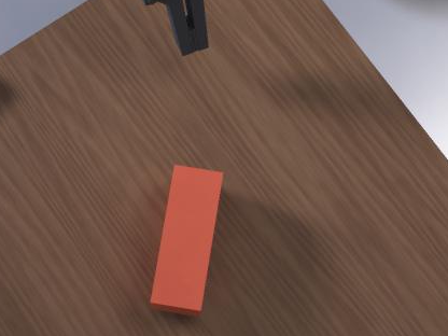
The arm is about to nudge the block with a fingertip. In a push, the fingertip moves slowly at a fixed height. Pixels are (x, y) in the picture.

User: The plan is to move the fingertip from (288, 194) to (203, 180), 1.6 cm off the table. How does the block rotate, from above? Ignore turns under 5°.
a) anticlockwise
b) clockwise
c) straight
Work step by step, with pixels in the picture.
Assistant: In the picture, it goes mostly left.
The center of mass is at (187, 242).
The push's line passes above the center of mass.
Pushing left, above the center of mass, turns it counterclockwise.
Answer: a
